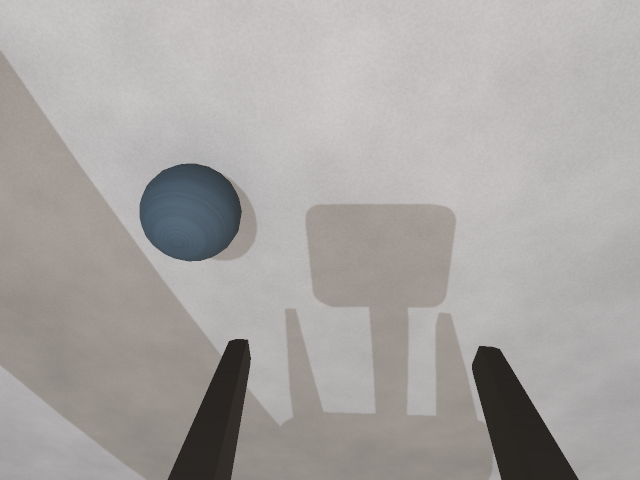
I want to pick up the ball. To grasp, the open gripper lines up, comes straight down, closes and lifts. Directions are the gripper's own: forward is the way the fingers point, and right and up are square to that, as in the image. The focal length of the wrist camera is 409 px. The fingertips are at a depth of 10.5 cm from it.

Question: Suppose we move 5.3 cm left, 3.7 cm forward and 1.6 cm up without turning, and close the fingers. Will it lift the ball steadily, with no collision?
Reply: Yes.

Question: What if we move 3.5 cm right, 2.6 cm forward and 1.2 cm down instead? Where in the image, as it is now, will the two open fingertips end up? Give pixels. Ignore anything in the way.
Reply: [374, 309] and [554, 314]

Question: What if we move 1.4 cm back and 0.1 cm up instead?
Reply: [239, 395] and [492, 403]
